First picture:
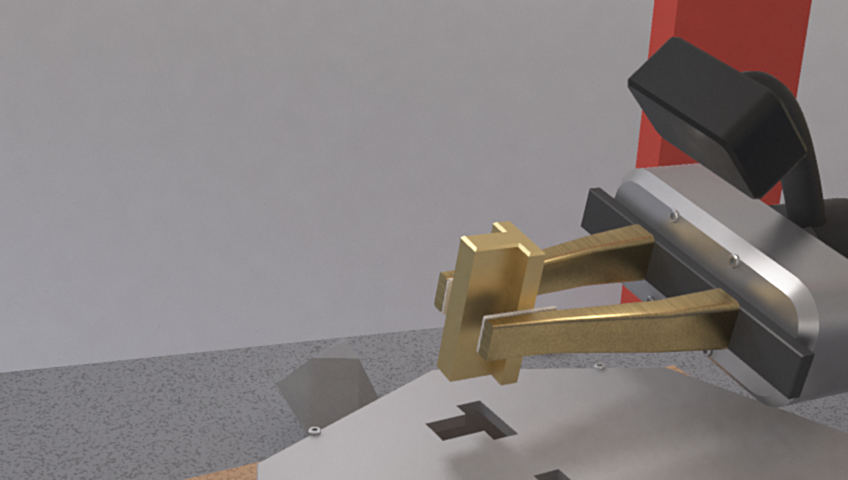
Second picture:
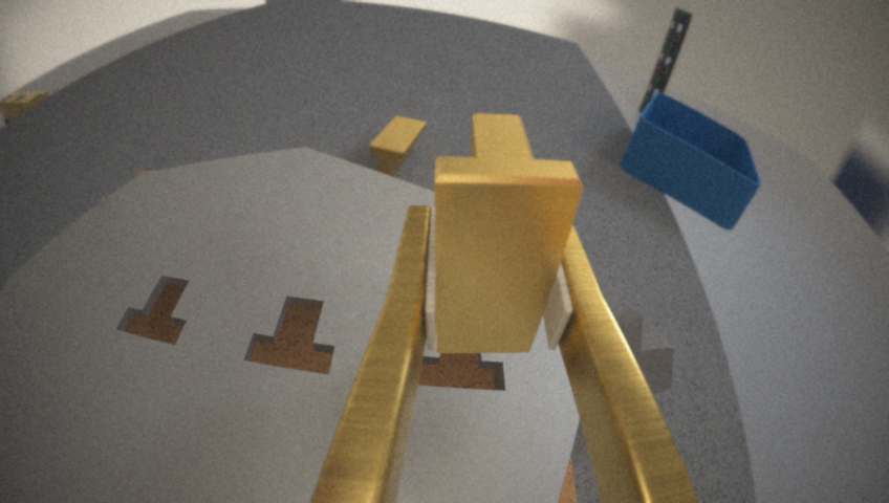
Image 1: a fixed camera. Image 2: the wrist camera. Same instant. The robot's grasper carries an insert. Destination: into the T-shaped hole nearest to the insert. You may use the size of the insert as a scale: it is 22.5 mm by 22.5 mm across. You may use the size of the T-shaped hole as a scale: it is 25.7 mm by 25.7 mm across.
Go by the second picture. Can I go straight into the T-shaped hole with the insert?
Not yet. Swing the insert's back end 7° right and 5° away from the camera, pivoting on its tip. Shift the insert 2.3 mm left. Then push it straight in.
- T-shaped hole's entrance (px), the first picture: (466, 424)
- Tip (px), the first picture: (471, 371)
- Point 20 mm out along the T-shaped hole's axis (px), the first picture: (470, 372)
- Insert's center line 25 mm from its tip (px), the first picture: (484, 308)
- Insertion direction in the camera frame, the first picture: [-0.04, 0.93, 0.37]
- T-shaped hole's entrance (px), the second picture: (460, 350)
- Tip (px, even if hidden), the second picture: (481, 317)
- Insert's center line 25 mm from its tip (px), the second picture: (490, 249)
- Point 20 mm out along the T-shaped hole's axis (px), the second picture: (474, 309)
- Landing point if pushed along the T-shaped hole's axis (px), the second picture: (466, 355)
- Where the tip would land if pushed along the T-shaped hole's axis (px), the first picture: (468, 420)
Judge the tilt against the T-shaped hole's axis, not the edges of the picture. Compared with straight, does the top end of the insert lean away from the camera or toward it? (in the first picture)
toward
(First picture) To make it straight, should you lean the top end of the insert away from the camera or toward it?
away
